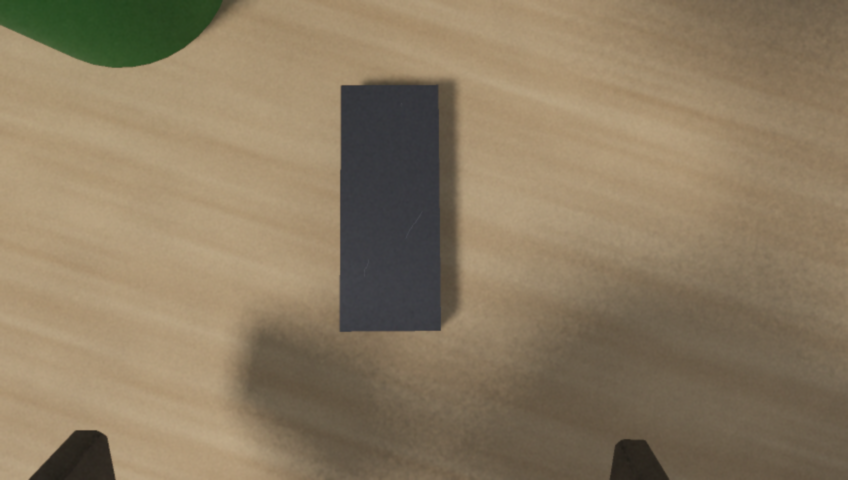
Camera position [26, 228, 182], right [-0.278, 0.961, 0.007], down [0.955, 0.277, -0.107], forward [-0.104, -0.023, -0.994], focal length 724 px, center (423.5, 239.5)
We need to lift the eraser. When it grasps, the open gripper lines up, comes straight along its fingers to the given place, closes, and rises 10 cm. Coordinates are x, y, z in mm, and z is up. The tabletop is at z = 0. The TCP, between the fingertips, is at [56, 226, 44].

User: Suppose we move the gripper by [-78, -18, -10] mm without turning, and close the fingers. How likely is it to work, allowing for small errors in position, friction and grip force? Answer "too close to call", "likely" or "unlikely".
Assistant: unlikely
